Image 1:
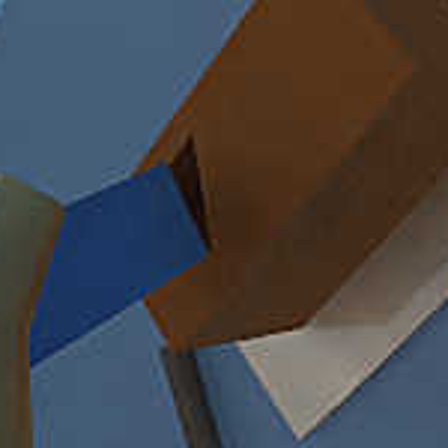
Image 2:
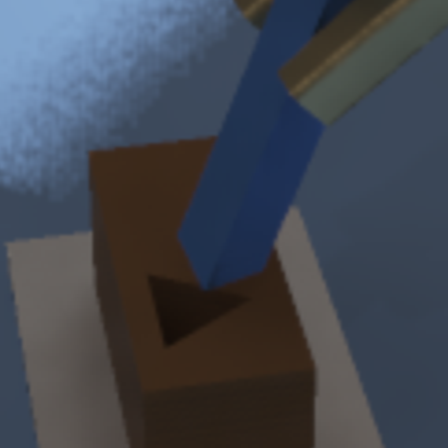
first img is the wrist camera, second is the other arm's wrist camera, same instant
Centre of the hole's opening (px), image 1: (178, 199)
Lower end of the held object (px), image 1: (164, 217)
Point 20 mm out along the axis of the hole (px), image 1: (80, 202)
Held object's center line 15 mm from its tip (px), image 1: (112, 245)
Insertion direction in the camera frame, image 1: [0.66, 0.11, 0.74]
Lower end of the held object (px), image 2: (214, 265)
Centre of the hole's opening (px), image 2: (188, 306)
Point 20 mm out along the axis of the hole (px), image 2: (187, 213)
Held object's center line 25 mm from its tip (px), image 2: (266, 142)
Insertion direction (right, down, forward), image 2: [0.00, 0.83, 0.56]
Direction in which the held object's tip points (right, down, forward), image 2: [-0.34, 0.85, 0.41]
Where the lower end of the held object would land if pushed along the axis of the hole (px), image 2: (214, 297)
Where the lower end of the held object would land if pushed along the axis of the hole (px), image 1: (197, 216)
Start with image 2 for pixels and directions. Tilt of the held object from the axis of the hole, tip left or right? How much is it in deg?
Left, 20 deg
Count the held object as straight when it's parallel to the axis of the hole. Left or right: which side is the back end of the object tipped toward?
Right
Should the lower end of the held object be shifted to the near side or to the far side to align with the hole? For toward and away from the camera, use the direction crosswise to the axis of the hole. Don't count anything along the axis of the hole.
Near side
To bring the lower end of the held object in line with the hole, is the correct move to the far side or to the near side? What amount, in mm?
Near side, 2.2 mm
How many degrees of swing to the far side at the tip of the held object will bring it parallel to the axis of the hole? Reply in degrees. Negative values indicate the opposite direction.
+8
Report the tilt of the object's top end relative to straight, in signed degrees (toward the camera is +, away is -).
-8°
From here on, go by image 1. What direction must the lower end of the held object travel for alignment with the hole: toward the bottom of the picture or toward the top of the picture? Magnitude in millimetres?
Up, 2.8 mm
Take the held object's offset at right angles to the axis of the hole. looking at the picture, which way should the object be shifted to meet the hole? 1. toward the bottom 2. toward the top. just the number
2
